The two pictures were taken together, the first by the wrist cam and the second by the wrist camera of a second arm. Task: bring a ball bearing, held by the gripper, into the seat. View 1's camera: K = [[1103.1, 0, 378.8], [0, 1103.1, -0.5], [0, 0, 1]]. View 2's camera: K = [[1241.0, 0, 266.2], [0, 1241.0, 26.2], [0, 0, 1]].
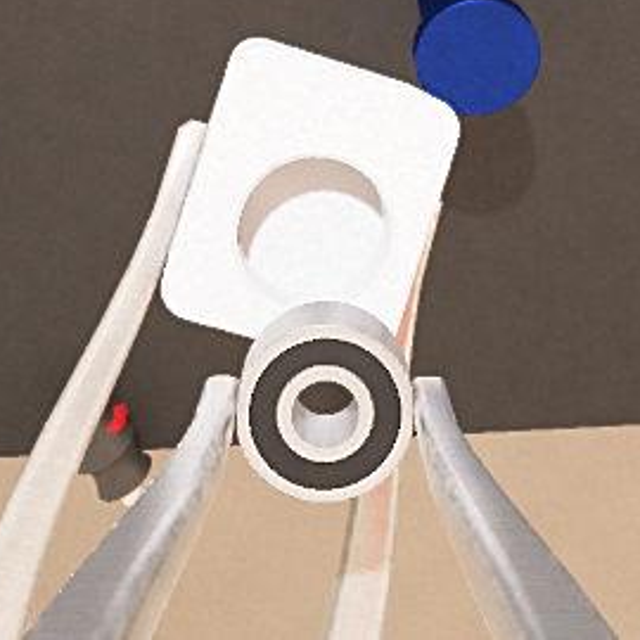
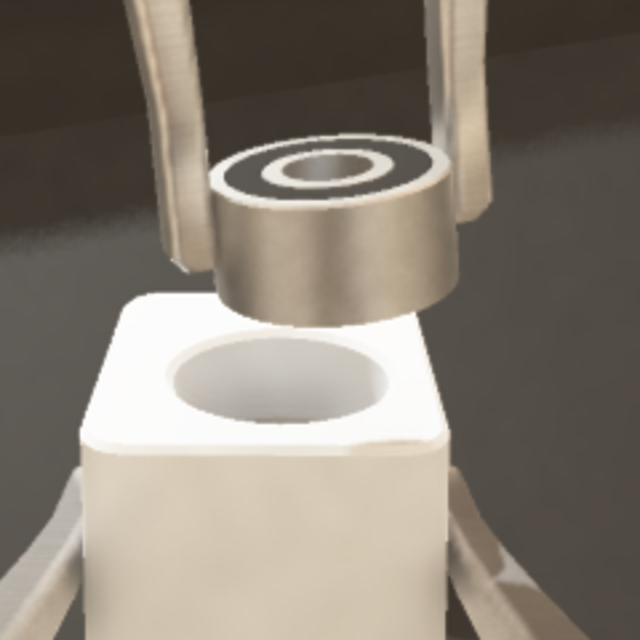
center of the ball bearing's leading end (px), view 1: [325, 383]
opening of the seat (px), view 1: [315, 235]
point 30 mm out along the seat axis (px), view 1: [330, 279]
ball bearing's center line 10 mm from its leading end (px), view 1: [325, 407]
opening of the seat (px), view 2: [281, 371]
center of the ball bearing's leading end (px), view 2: [336, 277]
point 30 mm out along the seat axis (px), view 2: [280, 143]
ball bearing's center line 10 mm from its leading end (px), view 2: [329, 191]
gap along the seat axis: 1.91 cm
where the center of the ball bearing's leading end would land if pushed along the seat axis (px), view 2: [335, 440]
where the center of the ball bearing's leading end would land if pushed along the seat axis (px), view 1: [316, 346]
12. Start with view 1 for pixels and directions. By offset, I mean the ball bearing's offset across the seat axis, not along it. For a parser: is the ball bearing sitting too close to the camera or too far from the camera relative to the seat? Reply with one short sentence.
It is too far from the camera.
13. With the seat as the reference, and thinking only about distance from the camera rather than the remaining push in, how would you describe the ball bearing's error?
Further from the camera than the target
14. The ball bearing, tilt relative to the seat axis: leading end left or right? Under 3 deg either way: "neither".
right
